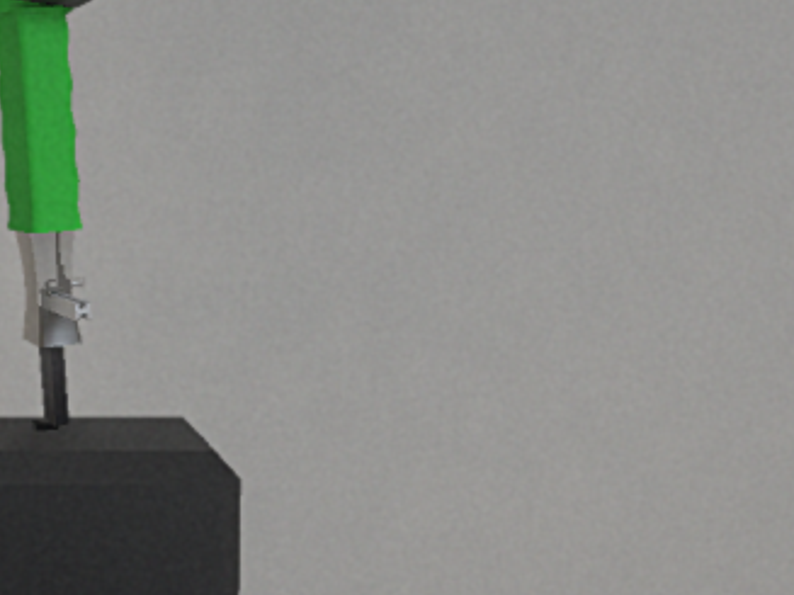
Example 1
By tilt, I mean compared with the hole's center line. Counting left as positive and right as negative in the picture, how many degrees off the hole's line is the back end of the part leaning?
4°
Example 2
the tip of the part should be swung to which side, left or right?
left
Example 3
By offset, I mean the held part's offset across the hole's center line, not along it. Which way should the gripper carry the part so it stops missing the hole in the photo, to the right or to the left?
It should carry it to the left.
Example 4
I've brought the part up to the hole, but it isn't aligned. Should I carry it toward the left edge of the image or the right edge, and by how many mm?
The left edge, 1.1 mm
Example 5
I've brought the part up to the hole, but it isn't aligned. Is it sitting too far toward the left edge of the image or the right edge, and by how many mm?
The right edge, 1.1 mm
